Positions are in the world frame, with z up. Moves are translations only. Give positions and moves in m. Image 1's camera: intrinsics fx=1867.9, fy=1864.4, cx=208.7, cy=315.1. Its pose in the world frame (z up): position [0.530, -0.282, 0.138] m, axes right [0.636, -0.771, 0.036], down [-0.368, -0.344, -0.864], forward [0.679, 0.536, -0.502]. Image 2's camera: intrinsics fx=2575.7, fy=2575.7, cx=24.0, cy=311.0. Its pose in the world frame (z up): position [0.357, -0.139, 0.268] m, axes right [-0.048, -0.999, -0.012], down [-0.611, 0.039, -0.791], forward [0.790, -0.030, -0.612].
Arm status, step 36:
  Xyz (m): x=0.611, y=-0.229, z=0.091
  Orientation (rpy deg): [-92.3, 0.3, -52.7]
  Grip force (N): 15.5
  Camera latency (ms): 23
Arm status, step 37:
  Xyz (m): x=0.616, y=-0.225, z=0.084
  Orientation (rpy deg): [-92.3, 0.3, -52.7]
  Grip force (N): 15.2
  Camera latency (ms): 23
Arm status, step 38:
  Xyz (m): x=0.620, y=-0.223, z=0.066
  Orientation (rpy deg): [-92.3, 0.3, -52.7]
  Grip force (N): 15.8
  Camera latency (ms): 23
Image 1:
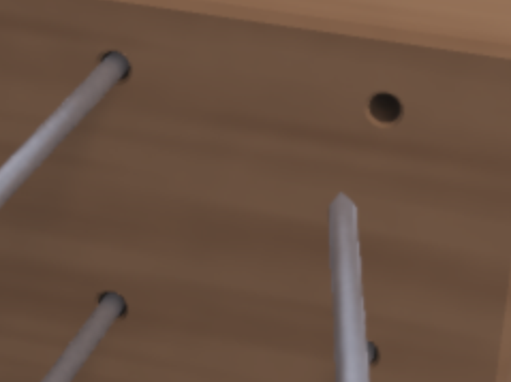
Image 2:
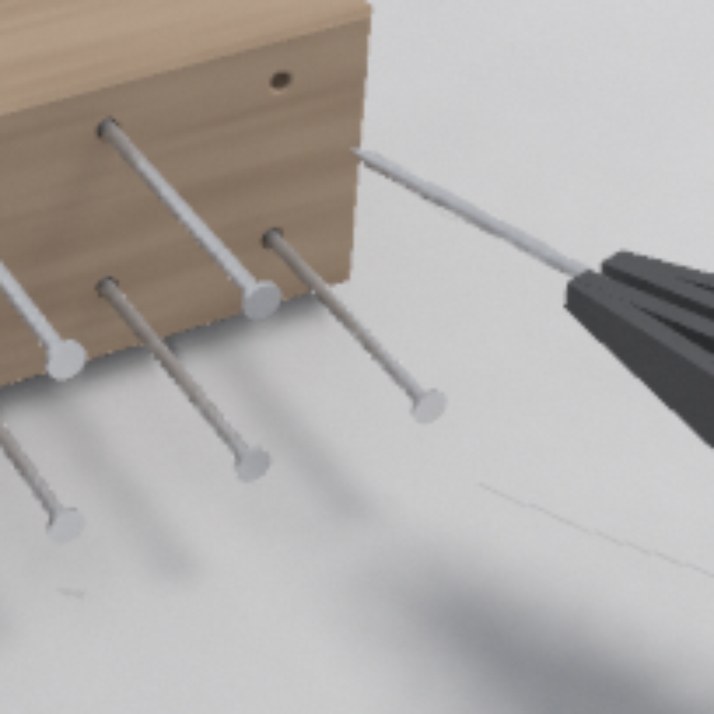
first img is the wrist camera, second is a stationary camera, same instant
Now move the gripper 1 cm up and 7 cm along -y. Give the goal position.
x=0.620, y=-0.293, z=0.076

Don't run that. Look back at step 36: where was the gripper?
x=0.611, y=-0.229, z=0.091

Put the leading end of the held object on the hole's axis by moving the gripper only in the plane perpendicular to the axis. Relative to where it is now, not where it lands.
x=0.000, y=0.000, z=0.000
